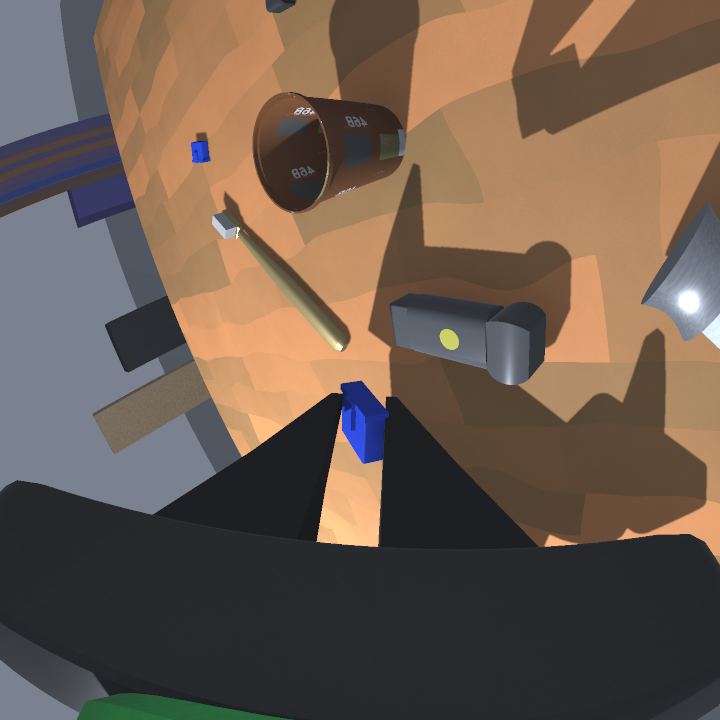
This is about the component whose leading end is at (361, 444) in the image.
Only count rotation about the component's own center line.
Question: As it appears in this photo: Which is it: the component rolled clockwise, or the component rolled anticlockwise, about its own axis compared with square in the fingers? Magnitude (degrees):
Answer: Anticlockwise, 25°

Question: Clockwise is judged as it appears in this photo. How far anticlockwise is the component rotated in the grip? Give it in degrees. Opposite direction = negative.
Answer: 25
